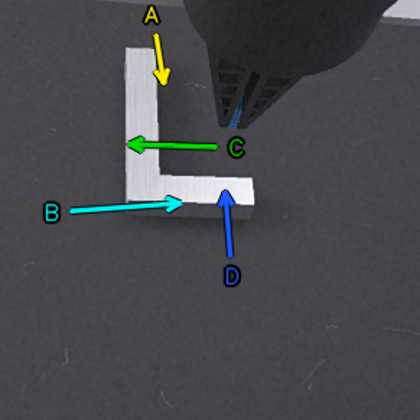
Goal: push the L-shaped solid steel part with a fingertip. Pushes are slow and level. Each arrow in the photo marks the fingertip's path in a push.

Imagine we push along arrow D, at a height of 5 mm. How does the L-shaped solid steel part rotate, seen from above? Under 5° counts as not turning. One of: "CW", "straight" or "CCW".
CCW
